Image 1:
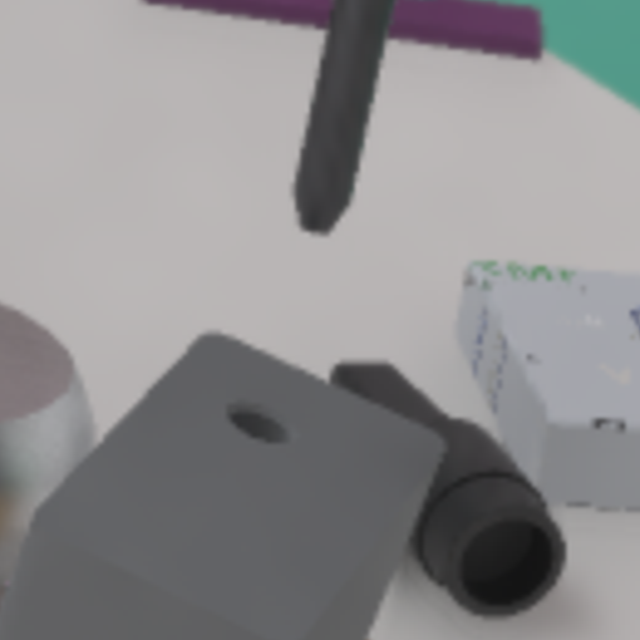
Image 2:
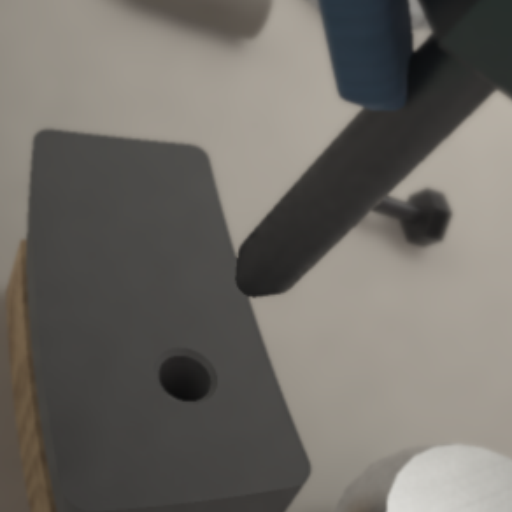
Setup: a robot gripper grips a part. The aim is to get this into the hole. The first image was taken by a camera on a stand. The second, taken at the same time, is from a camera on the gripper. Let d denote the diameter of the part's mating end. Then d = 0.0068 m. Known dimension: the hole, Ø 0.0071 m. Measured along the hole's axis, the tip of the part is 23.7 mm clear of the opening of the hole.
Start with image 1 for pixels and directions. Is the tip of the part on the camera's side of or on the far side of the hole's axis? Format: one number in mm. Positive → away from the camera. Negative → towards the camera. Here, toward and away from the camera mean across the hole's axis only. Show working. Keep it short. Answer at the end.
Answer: Image 1: tip at (314, 230), hole at (261, 422)
Image 2: tip at (249, 283), hole at (185, 375)
Let g be the gap along the axis, d the offset away from image 1's camera, and s the offset to the right in image 1
s ≈ -2.3 mm
In image 1 it looks 22.6 mm out along the axis: 0.9 g + 0.44 d = 22.6
In image 2 it looks 11.7 mm out along the axis: 0.53 g - 0.68 d - 0.5 s = 11.7
Solving: g = 23.7 mm, d = 2.9 mm
Answer: 2.9
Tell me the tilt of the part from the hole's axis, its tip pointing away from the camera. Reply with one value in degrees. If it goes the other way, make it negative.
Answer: -11
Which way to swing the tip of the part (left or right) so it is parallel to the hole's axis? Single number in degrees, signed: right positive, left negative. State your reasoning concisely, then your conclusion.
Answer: Tip at (314, 230)
20 mm back along its center line: (350, 62)
If it were straight, that would be at (373, 78)
The difference has a component of 27.0 px left
At about 9.0 px/mm, that's 27.0 / 9.0 = 3.0 mm
Its back end leans asin(3.0 / 20) = 9° that way, so its tip points right
Answer: -9
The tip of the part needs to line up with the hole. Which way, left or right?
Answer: right
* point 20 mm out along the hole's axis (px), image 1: (318, 275)
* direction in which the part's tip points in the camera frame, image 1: [-0.17, 0.96, 0.21]
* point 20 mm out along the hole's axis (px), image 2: (213, 284)
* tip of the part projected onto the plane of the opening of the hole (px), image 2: (210, 391)
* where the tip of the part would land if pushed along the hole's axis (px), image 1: (247, 404)
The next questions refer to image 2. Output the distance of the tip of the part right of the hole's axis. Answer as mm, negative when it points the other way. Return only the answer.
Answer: 3.7
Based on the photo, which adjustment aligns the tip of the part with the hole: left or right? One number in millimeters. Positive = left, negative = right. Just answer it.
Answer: 3.7
